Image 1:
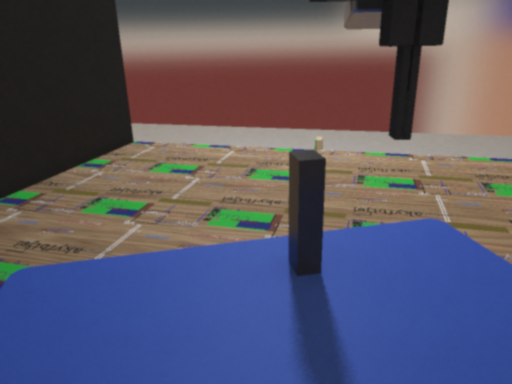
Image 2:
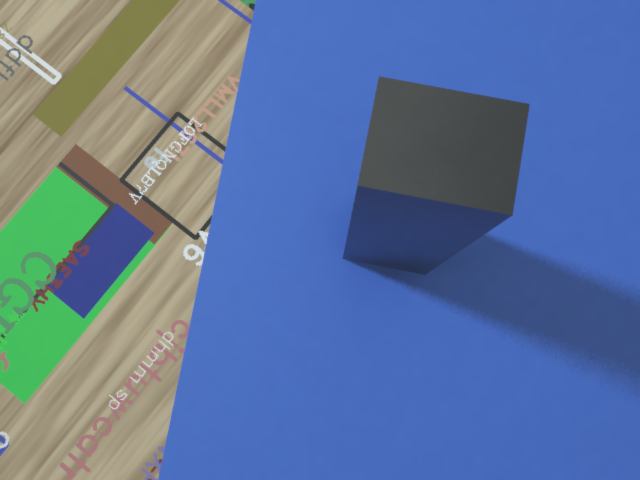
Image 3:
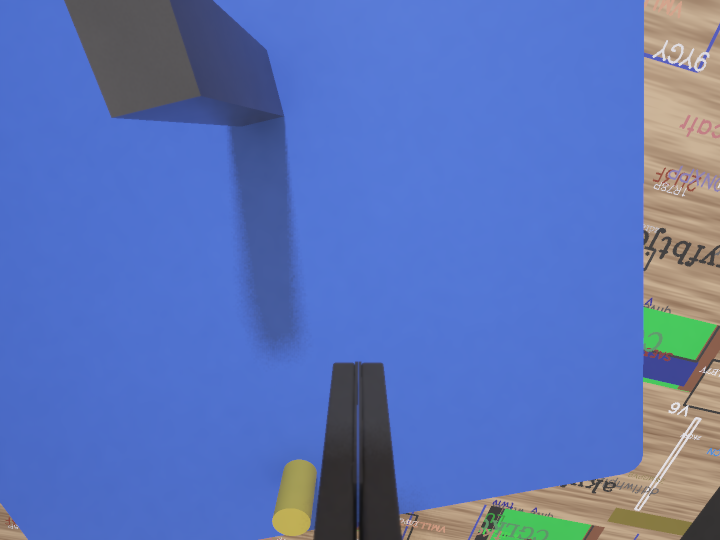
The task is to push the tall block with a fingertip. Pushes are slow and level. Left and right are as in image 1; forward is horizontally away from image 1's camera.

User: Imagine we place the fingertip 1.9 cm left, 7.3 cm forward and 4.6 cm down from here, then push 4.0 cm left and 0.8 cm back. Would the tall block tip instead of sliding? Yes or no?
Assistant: Yes
